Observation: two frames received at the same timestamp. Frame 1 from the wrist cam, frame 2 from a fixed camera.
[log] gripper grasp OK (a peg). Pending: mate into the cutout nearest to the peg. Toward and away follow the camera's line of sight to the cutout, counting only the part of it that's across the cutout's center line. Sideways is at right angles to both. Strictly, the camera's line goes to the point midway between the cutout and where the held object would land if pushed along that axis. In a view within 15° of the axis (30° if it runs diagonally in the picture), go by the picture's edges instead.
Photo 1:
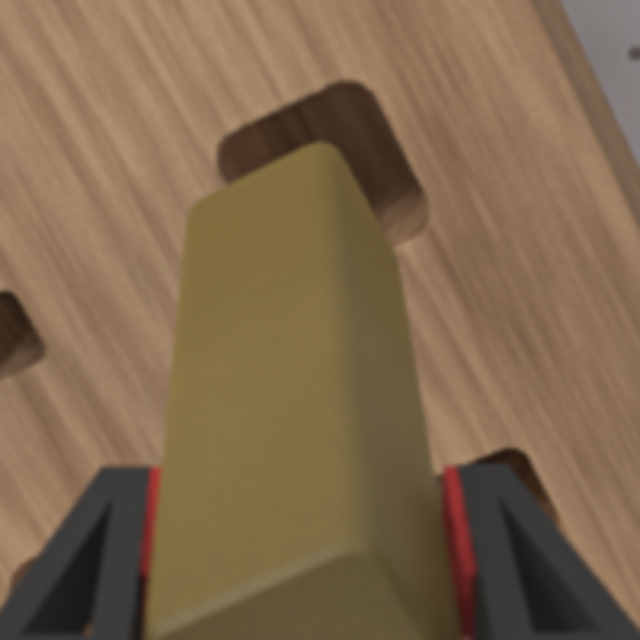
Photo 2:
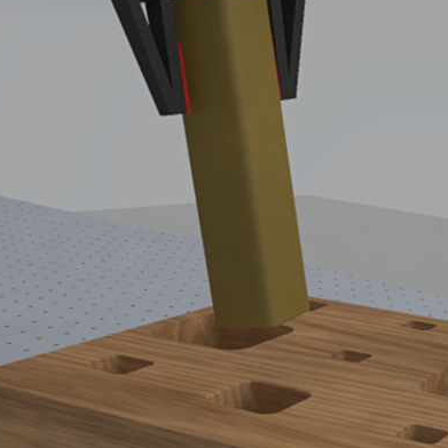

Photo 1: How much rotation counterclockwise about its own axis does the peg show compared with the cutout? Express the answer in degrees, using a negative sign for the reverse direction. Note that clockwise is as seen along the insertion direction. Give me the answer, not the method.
0
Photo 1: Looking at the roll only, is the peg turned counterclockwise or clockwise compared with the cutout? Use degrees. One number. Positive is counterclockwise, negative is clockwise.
0
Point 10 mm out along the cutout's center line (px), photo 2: (260, 360)
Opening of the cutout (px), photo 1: (323, 186)
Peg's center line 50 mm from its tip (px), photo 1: (301, 453)
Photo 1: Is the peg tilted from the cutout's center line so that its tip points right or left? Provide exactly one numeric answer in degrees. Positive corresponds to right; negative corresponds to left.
-10
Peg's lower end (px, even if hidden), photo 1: (293, 240)
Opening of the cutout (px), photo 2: (259, 396)
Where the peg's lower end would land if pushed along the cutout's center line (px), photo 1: (317, 188)
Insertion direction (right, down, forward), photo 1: [0.16, -0.33, 0.93]
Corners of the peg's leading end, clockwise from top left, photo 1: (186, 210), (327, 139), (399, 270), (260, 337)
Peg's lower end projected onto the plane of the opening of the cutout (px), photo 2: (261, 395)
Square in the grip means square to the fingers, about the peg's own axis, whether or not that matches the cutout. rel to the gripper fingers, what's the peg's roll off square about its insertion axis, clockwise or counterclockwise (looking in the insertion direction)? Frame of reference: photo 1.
counterclockwise
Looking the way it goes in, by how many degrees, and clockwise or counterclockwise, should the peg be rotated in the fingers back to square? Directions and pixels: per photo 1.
It should be rotated 28° clockwise back to square.
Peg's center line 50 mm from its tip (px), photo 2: (235, 132)
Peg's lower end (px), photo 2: (263, 318)
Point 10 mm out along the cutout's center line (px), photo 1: (312, 209)
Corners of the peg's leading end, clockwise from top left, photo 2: (215, 327), (255, 308), (310, 309), (272, 329)
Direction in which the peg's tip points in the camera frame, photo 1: [0.00, -0.41, 0.91]
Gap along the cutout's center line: 22 mm
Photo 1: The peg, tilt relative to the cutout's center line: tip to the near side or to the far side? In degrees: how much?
Near side, 1 deg
